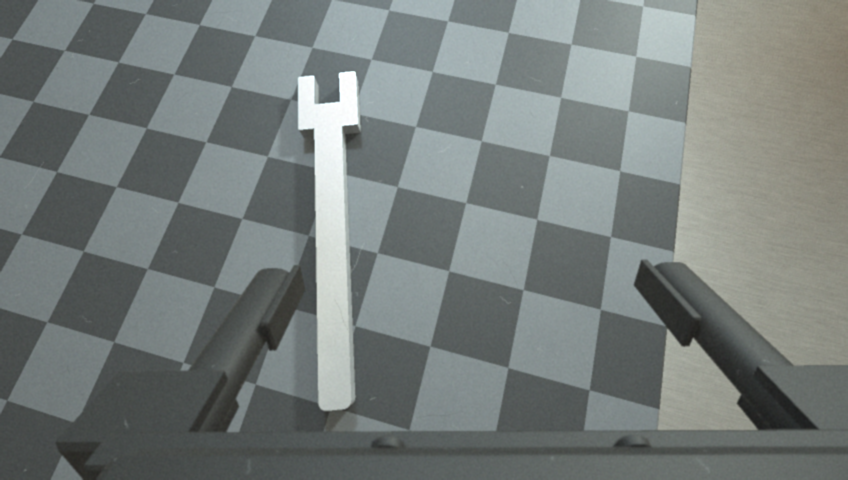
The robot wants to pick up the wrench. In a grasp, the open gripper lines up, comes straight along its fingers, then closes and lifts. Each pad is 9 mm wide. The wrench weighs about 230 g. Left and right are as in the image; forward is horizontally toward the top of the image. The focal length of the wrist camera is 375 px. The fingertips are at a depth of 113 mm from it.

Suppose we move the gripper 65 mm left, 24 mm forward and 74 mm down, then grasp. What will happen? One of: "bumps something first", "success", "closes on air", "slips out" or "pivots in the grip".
success

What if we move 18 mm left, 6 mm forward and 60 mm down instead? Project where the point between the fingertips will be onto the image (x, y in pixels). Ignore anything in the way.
[417, 284]

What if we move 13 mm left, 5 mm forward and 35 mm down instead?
[428, 278]

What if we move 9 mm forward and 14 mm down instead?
[463, 254]
